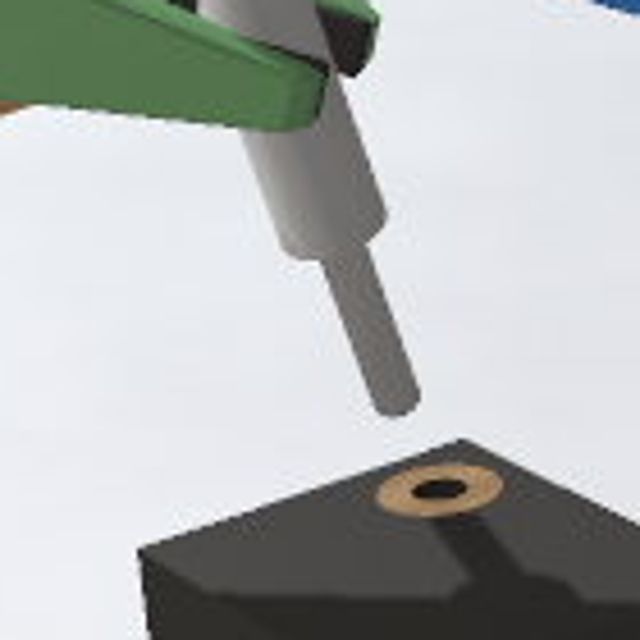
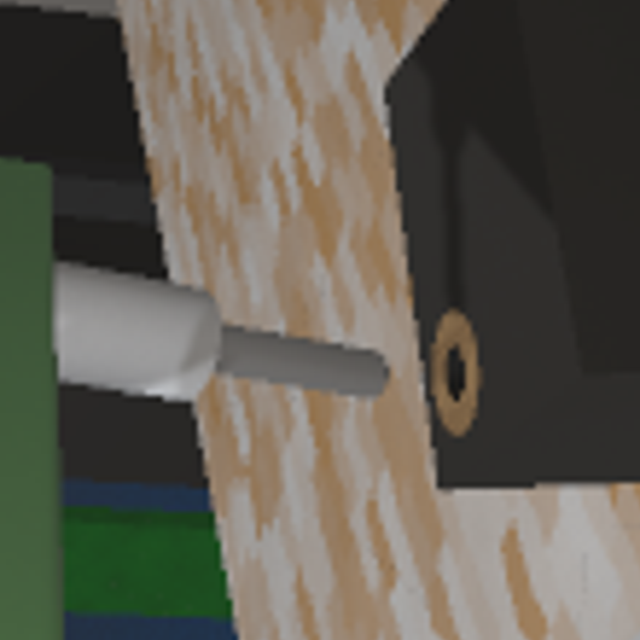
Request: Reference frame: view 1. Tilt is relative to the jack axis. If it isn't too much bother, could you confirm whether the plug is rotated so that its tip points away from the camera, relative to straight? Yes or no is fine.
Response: Yes

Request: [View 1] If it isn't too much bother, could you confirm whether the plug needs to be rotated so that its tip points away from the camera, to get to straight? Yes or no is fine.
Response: No

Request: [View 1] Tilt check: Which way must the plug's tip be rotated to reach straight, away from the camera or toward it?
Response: The tip must be rotated 12° toward the camera.

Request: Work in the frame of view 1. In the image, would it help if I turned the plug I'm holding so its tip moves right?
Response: No

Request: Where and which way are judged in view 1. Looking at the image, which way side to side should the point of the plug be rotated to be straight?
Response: Left

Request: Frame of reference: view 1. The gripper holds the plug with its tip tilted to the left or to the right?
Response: The tip is tilted to the right.

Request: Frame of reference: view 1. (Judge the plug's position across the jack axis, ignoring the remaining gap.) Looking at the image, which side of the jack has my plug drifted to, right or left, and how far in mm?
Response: Left, 3 mm

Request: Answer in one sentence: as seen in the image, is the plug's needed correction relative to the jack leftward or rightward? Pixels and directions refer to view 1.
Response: Its needed correction is rightward.
